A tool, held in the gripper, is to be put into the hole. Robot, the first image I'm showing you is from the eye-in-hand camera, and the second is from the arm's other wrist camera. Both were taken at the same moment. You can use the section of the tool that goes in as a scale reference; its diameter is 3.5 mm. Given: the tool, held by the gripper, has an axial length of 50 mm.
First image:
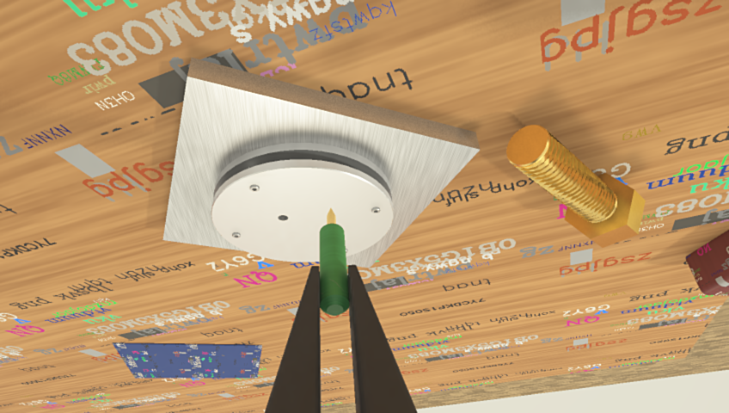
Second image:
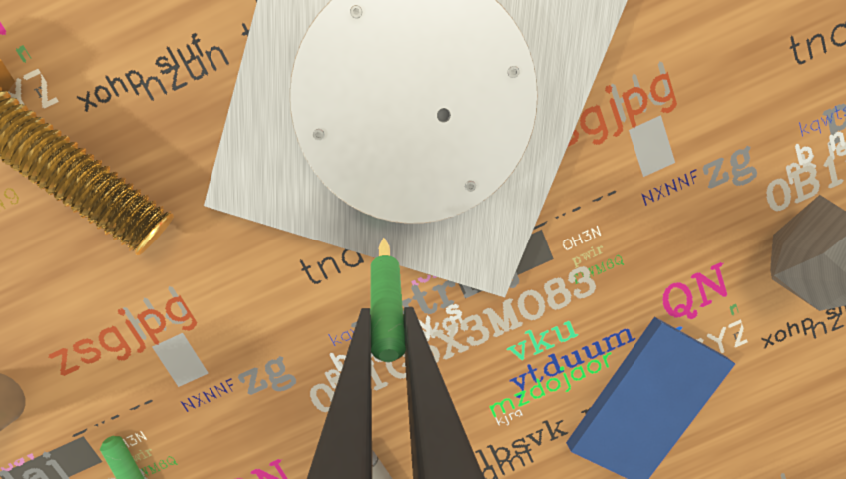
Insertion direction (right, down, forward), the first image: [-0.05, -0.83, 0.55]

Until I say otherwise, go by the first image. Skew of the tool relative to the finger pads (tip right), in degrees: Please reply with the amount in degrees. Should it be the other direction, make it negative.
0
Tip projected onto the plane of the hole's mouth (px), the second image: [382, 223]
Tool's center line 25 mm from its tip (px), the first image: [332, 252]
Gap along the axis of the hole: 19.8 mm
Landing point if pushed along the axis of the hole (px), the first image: [329, 167]
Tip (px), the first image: [330, 208]
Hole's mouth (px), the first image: [283, 217]

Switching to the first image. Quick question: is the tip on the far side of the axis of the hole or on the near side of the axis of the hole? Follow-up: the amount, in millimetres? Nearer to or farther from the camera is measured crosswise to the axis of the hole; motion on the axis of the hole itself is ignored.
39.1 mm to the near side

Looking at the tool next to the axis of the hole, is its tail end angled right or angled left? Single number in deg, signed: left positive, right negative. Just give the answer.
1
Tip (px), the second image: [383, 238]
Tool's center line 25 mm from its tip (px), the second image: [386, 289]

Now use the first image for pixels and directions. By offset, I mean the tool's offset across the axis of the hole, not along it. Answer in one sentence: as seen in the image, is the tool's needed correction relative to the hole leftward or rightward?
Its needed correction is leftward.

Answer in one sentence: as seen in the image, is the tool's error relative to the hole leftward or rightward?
Its error is rightward.
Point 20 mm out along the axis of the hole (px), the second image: [452, 119]
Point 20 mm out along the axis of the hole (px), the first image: [281, 256]

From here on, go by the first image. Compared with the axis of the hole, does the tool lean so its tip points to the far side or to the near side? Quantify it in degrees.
20° to the far side

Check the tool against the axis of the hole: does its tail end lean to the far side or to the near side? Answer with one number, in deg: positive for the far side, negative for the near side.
-20
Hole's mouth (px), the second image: [443, 115]

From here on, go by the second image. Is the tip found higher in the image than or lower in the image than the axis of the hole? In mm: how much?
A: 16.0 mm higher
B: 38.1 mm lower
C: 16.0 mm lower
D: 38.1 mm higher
B

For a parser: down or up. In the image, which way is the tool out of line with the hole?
down

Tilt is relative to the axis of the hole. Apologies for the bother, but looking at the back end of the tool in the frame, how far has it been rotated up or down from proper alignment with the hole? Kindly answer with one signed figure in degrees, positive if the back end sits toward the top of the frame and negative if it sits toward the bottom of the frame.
-20°

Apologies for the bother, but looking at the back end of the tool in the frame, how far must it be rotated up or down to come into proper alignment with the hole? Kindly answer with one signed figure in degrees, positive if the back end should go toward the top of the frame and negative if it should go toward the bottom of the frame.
+20°
